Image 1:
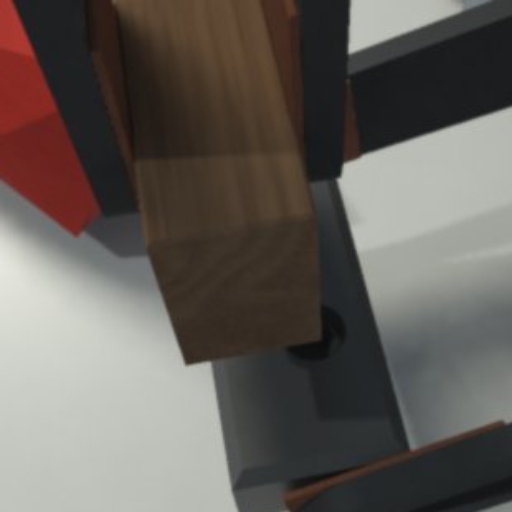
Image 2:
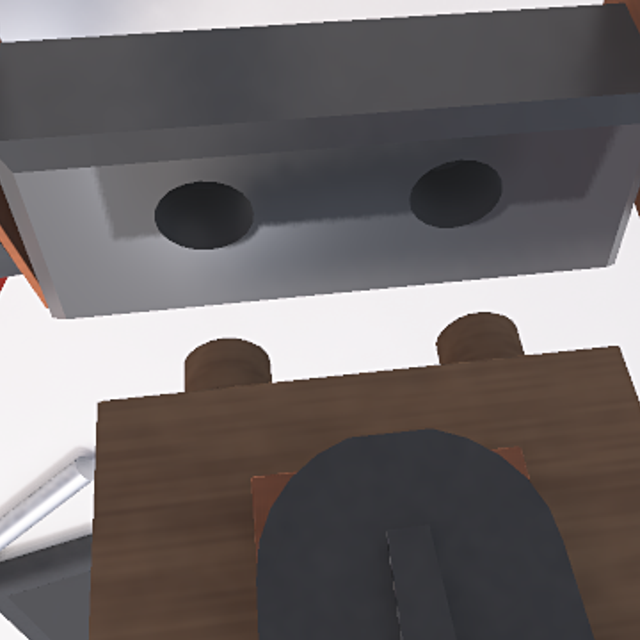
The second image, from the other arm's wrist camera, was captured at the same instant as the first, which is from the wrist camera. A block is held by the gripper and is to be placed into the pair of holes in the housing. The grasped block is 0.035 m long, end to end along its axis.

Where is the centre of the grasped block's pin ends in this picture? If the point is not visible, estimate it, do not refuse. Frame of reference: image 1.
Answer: [231, 238]

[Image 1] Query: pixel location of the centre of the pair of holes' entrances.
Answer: [297, 261]

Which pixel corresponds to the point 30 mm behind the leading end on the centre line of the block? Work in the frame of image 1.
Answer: [204, 90]

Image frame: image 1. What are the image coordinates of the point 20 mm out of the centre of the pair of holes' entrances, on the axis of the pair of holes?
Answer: [292, 180]

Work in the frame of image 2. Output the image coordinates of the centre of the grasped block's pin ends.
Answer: [352, 346]

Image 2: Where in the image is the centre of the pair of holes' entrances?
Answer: [332, 205]

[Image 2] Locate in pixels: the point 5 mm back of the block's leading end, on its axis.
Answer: [359, 389]

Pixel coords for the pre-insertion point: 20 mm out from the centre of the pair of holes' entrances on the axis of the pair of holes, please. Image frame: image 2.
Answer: [360, 377]

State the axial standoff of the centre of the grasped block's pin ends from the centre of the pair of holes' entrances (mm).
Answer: 10 mm

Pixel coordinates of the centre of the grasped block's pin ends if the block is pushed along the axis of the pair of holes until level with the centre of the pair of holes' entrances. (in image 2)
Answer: [340, 267]

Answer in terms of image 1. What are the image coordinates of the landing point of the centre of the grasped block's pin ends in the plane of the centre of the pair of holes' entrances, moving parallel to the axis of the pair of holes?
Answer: [238, 276]

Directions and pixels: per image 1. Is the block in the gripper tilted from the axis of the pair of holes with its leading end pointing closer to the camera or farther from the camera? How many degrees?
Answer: 0°

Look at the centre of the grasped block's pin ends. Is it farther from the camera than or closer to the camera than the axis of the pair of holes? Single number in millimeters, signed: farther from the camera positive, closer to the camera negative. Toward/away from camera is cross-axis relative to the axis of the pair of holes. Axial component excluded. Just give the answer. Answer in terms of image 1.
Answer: -1

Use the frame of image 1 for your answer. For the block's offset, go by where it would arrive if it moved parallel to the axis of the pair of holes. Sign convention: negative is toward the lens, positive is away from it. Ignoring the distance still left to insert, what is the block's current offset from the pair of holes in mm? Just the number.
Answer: -1

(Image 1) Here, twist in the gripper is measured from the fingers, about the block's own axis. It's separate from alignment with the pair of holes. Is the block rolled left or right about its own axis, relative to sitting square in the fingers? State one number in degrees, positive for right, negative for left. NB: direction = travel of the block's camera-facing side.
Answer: 1

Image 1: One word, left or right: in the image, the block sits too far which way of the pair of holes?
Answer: left

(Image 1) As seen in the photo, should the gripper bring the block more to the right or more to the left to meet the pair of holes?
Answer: It should bring it more to the right.
